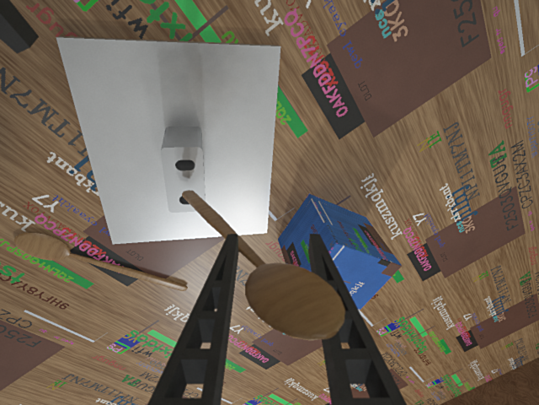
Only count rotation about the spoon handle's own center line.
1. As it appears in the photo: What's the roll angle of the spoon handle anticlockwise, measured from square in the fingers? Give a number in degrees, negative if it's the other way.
5
